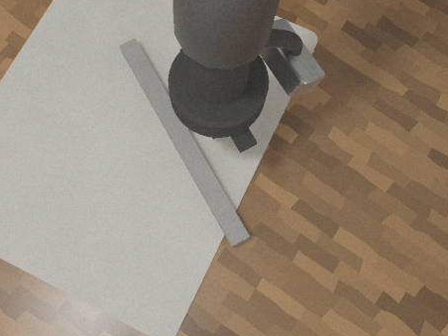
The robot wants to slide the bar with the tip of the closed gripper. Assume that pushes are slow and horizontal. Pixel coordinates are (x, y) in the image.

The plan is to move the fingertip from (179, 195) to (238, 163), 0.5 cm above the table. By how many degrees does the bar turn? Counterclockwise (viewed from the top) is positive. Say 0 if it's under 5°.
23
